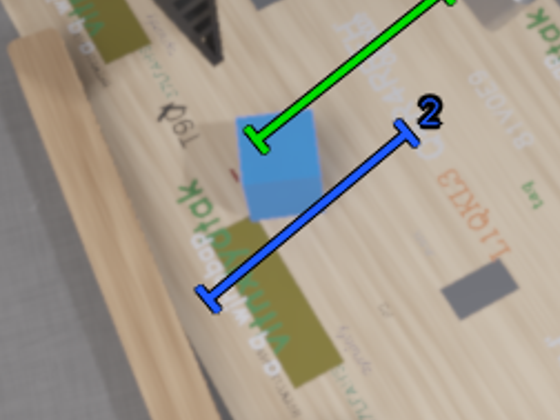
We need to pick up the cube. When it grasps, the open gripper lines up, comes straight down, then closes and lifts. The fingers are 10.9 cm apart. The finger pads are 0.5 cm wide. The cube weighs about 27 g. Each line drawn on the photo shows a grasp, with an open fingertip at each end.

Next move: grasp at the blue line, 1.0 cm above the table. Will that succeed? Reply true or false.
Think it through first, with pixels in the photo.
Open fingertips: [208, 299] and [406, 133]
Way in: clear.
The fingers overlap it by 2.1 cm from their tips.
They only catch its edge, so the first finger pushes it aside.
Answer: false
